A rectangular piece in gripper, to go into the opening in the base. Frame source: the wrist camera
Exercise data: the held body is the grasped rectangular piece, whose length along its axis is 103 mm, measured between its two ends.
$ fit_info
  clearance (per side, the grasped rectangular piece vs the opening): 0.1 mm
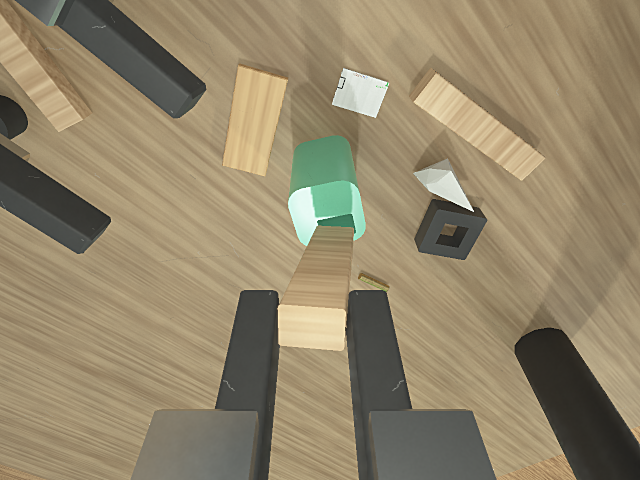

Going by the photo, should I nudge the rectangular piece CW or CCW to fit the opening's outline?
Nudge it 13° CCW.
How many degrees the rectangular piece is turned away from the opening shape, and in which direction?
13° clockwise
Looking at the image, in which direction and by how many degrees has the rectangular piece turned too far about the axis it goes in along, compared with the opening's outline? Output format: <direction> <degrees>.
clockwise 13
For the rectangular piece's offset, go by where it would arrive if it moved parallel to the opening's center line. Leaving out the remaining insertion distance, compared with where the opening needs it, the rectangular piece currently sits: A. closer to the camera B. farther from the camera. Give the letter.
A
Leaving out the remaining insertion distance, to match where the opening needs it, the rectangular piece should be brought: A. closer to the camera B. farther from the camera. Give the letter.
B
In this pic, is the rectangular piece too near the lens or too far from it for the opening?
Too near
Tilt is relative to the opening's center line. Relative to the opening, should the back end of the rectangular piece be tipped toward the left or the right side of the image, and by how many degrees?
Toward the right side, 5 degrees
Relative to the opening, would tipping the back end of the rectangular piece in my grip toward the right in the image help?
Yes
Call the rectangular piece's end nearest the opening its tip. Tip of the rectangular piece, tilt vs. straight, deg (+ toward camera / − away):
-20°
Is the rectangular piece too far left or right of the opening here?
left
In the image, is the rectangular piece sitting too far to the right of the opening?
No
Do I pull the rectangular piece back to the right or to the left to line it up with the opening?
right
